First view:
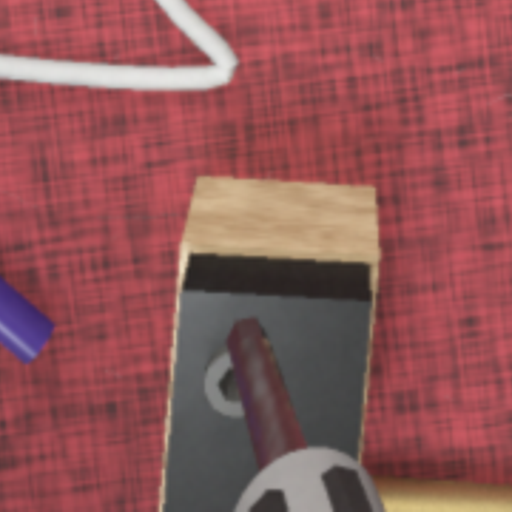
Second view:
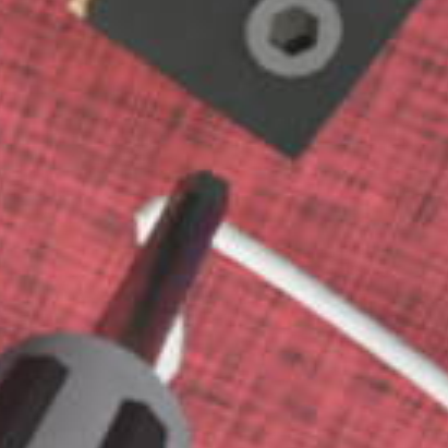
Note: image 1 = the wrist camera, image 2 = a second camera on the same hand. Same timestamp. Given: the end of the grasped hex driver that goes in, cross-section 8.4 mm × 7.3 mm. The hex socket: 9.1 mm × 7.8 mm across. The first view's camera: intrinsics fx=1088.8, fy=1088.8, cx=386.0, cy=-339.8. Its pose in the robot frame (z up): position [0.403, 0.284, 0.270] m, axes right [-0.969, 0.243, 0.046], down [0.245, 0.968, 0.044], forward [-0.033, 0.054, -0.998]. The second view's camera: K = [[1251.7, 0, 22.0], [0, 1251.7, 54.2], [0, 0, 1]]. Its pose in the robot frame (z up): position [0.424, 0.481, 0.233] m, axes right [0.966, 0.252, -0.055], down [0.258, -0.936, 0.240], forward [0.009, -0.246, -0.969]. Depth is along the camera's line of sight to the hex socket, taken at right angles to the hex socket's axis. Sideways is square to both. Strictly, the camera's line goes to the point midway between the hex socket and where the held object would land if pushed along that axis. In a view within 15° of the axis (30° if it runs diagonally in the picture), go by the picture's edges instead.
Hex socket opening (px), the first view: (237, 385)
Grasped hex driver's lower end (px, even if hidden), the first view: (246, 336)
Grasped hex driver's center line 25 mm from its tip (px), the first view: (264, 398)
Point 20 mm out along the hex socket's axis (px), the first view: (228, 454)
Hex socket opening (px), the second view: (294, 31)
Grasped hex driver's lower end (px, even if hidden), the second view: (204, 192)
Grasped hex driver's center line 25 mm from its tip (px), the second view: (167, 264)
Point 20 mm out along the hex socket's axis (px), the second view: (315, 61)
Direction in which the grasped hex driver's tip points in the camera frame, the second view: [0.33, -0.29, 0.90]
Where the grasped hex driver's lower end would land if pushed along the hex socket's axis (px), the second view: (194, 148)
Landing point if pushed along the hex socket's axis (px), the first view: (253, 274)
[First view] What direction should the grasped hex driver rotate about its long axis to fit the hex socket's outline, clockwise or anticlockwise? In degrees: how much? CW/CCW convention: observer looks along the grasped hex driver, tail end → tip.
Clockwise, 7°
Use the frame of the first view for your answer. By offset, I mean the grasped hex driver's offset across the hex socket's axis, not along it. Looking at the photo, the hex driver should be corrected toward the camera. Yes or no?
No
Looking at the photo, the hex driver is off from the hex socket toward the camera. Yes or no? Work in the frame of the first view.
Yes
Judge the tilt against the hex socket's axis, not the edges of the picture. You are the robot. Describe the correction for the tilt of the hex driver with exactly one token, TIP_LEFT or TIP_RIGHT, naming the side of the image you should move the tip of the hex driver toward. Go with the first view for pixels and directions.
TIP_RIGHT
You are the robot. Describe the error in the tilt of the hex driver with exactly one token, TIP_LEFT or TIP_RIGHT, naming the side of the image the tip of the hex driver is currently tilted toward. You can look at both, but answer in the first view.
TIP_LEFT
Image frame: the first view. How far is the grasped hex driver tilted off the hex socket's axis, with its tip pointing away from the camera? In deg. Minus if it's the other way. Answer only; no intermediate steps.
13
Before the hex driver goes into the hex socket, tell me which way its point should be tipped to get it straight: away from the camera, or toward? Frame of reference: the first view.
Toward
